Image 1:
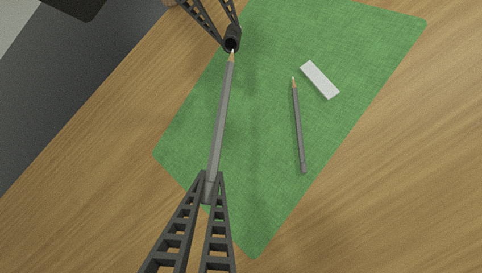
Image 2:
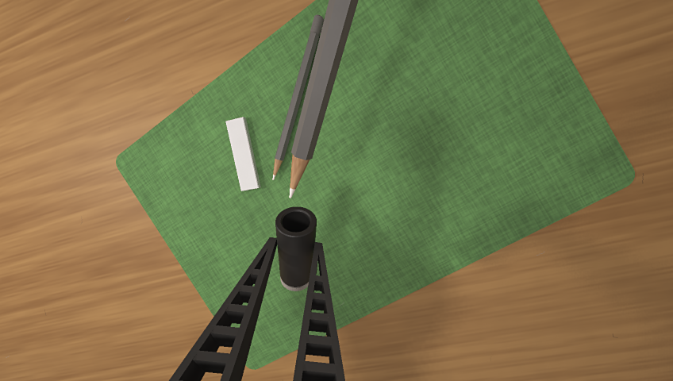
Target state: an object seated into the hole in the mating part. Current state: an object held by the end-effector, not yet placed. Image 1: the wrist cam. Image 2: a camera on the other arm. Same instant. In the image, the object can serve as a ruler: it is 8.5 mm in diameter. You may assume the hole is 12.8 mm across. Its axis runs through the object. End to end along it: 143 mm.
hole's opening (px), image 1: (230,45)
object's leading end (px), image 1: (232,49)
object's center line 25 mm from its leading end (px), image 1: (229,68)
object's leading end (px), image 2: (290,197)
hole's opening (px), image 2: (296,220)
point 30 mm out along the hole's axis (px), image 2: (295,166)
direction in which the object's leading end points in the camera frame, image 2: [-0.31, 0.85, 0.43]
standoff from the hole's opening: 12.0 mm
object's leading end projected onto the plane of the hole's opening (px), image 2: (290,216)
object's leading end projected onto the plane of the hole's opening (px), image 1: (233,45)
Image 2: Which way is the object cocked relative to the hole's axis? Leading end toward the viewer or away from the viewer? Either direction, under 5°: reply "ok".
toward
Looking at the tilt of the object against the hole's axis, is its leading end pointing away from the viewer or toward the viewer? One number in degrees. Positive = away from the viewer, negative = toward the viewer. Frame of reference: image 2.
-12
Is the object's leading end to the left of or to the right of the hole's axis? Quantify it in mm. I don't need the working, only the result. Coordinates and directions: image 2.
left, 2.4 mm
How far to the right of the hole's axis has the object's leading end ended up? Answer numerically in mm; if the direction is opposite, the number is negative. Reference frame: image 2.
-2.4
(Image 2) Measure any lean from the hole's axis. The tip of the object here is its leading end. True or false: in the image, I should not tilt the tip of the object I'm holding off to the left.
True
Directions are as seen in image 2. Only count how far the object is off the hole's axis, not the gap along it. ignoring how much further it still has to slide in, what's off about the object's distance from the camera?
it's too far
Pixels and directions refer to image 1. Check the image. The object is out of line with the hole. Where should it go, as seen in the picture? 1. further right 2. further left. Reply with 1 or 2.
2
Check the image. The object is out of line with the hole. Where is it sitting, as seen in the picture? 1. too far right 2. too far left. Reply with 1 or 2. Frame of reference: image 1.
1
